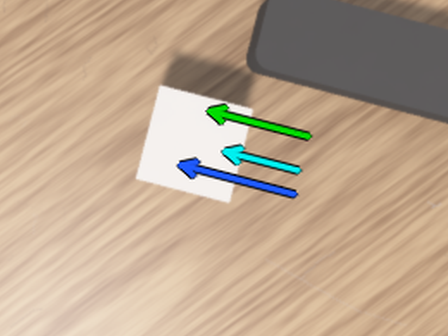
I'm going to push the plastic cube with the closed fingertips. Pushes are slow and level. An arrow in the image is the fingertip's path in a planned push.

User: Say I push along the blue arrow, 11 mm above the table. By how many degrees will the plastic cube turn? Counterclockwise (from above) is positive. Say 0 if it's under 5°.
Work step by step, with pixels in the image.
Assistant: The push goes from (294, 194) to (181, 165).
In the image, it goes mostly left.
The center of mass is at (191, 141).
The push's line passes below the center of mass.
Pushing left, below the center of mass, turns it clockwise.
Answer: -39
